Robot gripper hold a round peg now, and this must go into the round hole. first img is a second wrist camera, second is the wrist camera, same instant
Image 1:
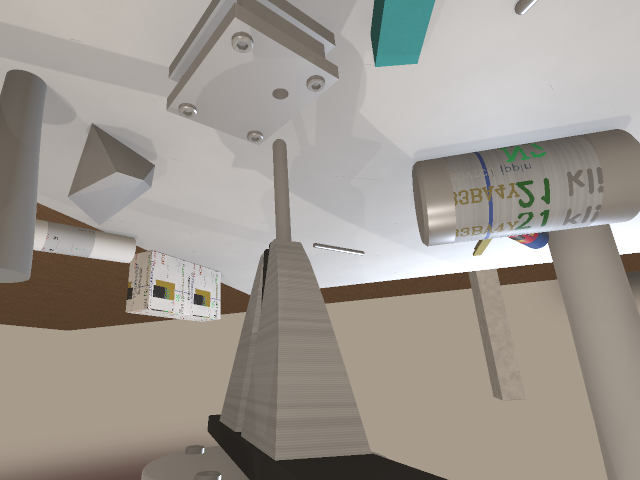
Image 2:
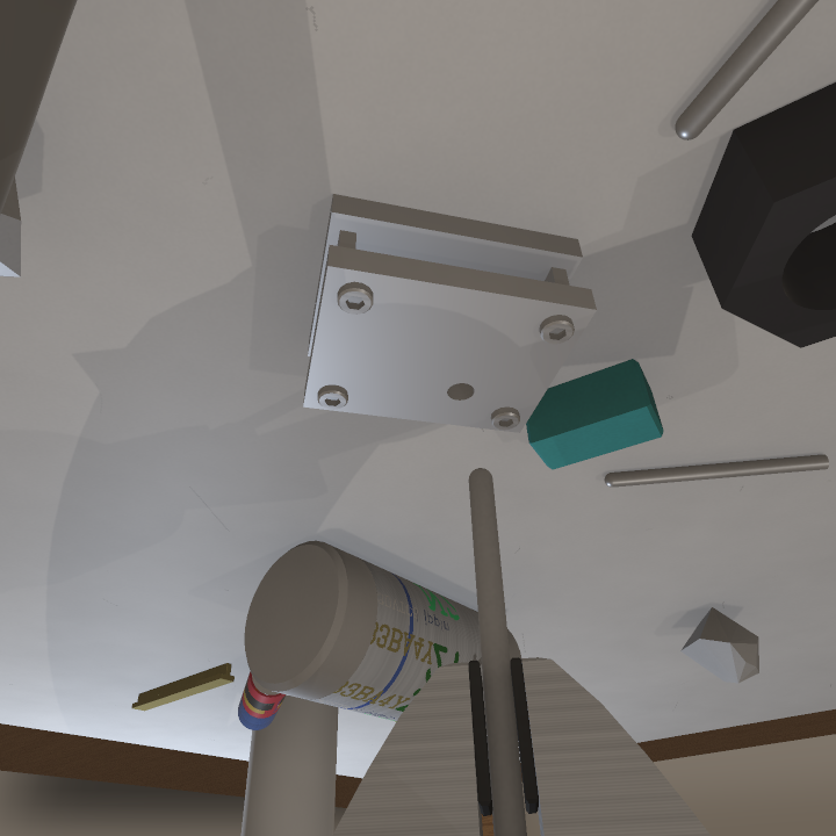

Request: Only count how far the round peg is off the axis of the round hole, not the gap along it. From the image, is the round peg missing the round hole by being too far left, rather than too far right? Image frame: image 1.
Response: Yes
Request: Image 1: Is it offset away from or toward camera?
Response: Toward
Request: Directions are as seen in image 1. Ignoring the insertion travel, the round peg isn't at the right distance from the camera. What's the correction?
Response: Move it farther from the camera.
